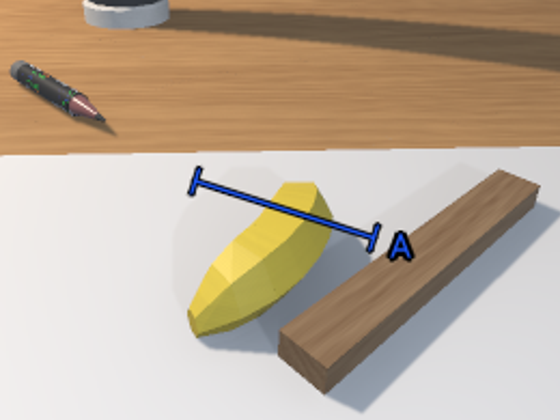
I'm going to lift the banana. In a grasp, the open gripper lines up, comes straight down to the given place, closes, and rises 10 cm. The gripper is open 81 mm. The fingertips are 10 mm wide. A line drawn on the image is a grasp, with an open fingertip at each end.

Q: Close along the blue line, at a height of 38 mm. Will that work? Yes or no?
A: No
